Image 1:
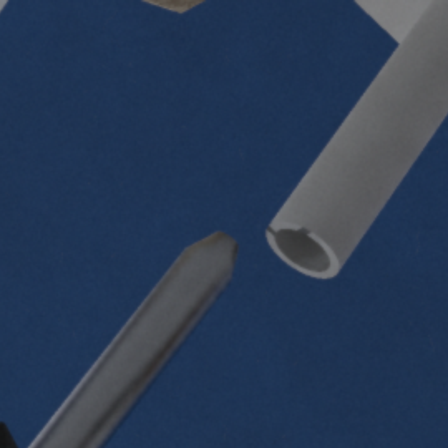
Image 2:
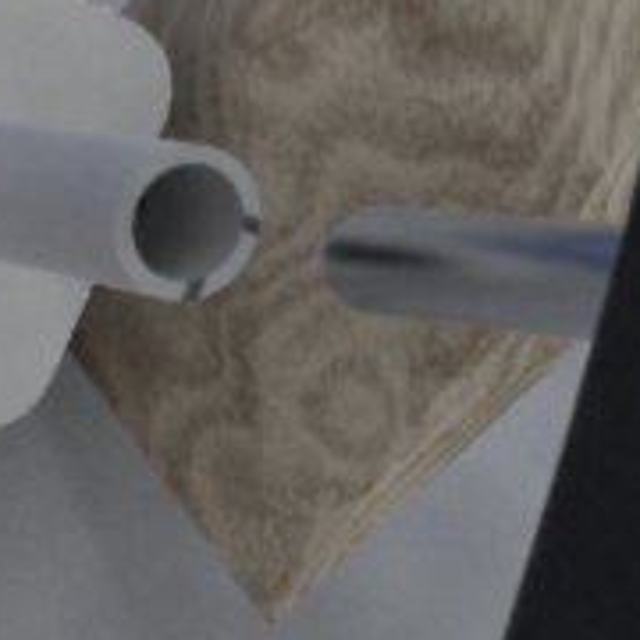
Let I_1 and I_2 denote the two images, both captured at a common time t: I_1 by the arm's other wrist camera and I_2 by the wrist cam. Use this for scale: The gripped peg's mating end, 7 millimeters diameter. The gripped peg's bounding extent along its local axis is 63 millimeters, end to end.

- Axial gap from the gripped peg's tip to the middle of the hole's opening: 5.1 mm
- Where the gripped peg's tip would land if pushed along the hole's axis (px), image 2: (296, 247)
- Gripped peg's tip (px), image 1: (227, 241)
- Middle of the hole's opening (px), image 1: (302, 250)

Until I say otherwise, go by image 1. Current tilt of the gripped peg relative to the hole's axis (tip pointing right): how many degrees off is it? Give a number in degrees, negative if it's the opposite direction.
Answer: +2

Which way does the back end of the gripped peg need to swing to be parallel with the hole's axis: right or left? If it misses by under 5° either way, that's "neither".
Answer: neither
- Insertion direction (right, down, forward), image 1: [0.58, -0.78, 0.24]
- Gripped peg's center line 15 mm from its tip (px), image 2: (480, 269)
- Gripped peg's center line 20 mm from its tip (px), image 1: (128, 368)

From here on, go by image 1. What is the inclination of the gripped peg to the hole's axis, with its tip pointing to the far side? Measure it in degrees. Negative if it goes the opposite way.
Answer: -3
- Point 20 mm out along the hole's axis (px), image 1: (212, 377)

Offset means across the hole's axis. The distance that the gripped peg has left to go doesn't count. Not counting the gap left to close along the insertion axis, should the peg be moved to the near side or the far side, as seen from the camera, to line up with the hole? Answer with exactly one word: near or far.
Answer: far

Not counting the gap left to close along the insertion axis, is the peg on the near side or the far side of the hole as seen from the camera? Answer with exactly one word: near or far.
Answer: near
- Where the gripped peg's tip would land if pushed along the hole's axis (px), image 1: (249, 210)
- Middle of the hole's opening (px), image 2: (189, 222)
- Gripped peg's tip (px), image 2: (337, 255)
